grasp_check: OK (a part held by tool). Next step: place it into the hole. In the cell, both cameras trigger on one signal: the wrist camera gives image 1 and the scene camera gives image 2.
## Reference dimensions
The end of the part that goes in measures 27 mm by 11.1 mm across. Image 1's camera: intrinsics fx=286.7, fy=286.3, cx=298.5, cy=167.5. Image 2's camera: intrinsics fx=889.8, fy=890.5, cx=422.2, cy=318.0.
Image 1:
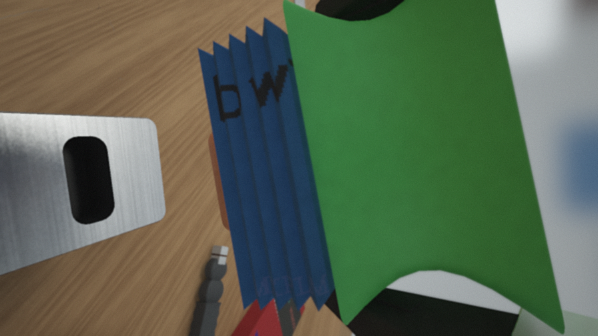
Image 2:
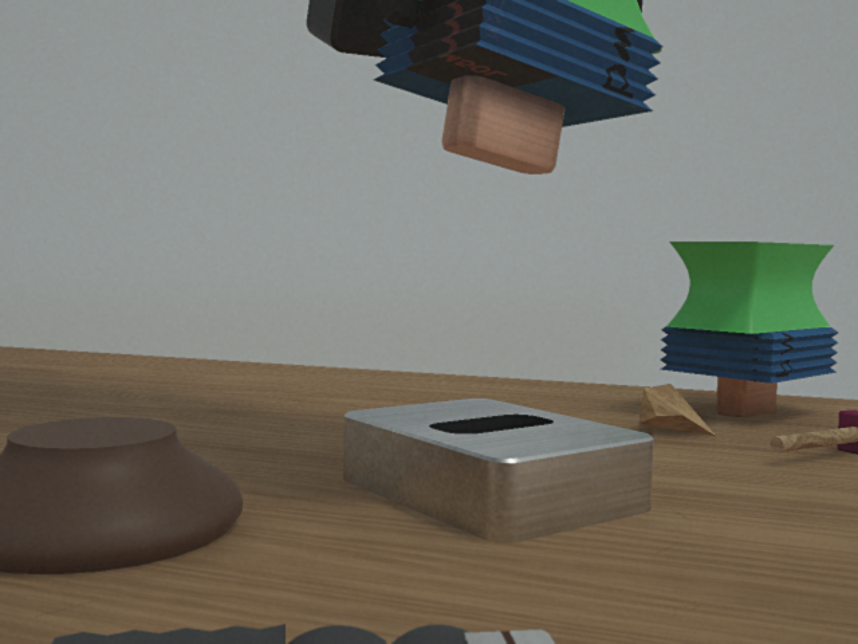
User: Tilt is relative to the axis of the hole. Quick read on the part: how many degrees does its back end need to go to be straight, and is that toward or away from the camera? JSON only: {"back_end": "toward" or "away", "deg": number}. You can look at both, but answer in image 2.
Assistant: {"back_end": "toward", "deg": 6}

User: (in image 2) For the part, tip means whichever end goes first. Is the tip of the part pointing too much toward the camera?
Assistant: Yes

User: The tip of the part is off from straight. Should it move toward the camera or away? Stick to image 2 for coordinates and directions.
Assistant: away

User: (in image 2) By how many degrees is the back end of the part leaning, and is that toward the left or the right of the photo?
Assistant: 8°, toward the right.

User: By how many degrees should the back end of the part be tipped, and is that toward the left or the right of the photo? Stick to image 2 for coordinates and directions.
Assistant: 8°, toward the left.
